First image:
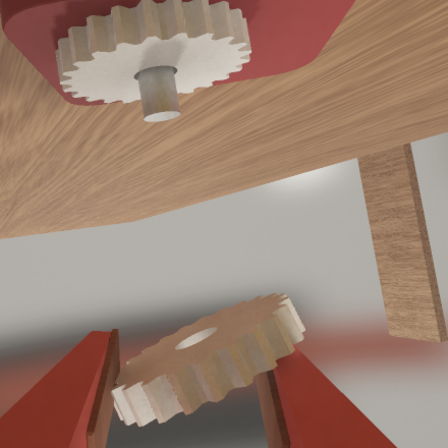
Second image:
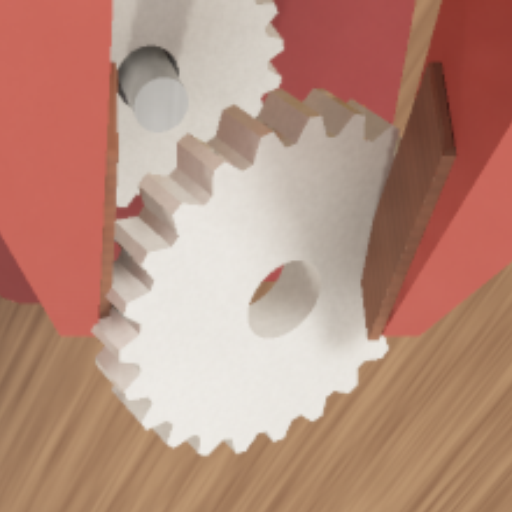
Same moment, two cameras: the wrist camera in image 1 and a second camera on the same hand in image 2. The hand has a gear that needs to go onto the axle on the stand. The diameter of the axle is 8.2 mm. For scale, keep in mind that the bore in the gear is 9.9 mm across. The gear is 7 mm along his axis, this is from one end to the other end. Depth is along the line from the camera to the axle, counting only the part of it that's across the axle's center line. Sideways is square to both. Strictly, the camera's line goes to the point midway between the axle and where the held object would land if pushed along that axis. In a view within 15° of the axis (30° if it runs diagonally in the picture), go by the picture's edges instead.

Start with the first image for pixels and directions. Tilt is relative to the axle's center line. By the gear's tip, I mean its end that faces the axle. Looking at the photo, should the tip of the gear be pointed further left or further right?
It should be pointed further right.

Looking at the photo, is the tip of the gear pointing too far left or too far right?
It's pointing too far left.

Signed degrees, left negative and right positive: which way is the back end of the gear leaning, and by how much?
+18°

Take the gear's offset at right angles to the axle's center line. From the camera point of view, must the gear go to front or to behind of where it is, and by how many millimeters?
To behind, 1.1 mm

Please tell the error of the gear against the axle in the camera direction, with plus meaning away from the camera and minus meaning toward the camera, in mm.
-1.1 mm
